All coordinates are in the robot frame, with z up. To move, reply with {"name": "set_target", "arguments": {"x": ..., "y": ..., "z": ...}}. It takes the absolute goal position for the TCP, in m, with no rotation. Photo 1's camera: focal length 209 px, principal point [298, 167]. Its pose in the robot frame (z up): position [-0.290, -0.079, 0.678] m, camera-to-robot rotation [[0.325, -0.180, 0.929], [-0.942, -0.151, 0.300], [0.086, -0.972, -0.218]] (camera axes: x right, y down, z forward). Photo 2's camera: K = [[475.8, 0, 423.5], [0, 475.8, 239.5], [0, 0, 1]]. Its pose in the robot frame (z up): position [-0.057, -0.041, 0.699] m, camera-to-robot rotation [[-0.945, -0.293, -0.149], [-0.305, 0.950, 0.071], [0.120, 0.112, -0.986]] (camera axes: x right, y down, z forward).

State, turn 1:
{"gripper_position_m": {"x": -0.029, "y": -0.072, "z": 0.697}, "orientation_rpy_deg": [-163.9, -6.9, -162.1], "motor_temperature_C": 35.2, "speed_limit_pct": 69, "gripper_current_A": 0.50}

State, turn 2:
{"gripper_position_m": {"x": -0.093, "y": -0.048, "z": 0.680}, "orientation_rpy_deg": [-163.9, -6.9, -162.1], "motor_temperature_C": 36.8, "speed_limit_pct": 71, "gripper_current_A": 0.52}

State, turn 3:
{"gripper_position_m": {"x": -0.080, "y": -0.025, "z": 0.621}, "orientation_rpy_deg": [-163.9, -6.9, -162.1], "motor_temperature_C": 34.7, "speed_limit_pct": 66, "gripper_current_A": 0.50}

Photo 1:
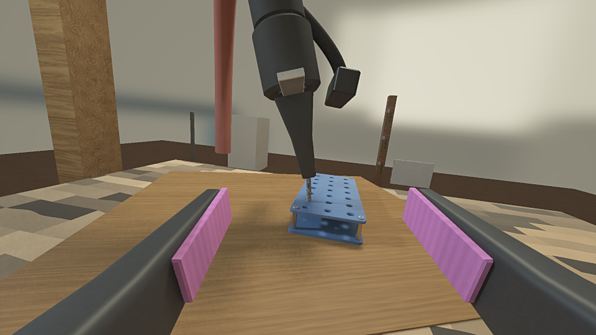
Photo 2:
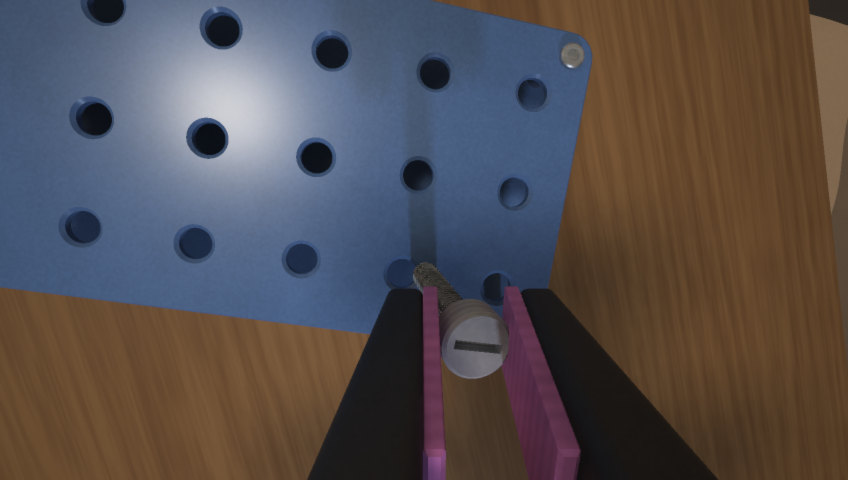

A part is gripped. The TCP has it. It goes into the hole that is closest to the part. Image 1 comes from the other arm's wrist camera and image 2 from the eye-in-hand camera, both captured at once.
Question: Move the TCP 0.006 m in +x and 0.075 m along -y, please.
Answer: {"name": "set_target", "arguments": {"x": -0.074, "y": -0.100, "z": 0.621}}
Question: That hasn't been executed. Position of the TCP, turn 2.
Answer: {"x": -0.093, "y": -0.048, "z": 0.680}
